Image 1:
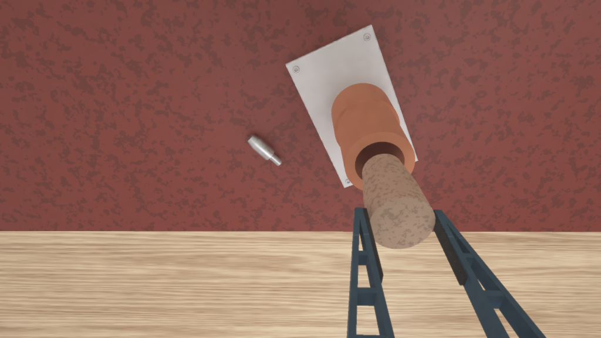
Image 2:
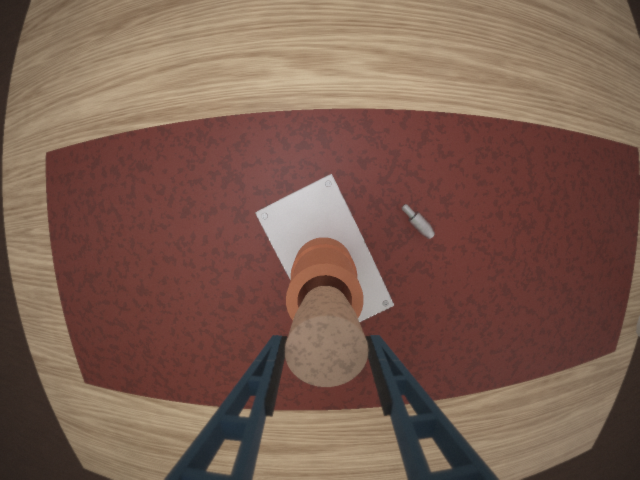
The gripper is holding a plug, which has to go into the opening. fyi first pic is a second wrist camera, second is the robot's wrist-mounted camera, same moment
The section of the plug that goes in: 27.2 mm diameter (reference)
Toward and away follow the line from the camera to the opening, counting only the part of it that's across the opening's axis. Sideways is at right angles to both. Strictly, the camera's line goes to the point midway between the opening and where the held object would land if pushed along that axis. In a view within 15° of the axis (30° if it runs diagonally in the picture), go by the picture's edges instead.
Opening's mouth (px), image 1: [379, 163]
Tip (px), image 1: [382, 171]
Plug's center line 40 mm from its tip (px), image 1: [399, 217]
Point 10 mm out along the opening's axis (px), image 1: [383, 173]
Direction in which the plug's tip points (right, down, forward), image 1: [0.00, -0.51, 0.86]
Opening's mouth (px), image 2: [324, 301]
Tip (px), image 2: [325, 307]
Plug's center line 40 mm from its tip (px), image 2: [326, 347]
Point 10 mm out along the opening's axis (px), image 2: [325, 308]
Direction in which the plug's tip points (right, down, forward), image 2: [0.00, -0.15, 0.99]
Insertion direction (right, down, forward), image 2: [0.00, -0.15, 0.99]
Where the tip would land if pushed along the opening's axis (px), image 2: [324, 301]
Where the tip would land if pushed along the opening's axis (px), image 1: [379, 163]
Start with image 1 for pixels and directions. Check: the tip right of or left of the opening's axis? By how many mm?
0.0 mm
